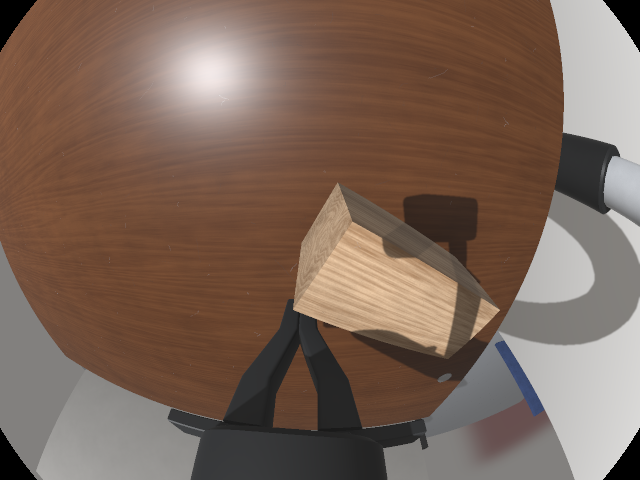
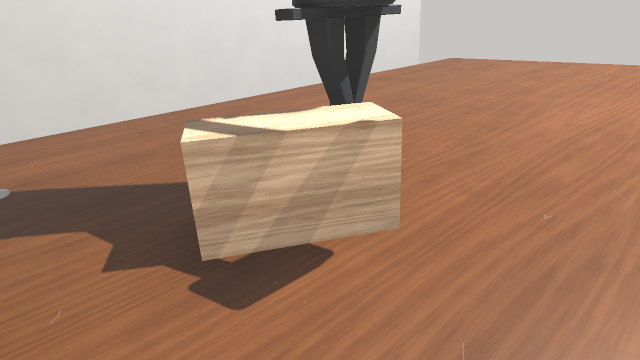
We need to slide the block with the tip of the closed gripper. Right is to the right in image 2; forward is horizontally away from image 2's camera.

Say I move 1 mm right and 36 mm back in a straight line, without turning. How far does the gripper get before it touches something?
About 6 mm
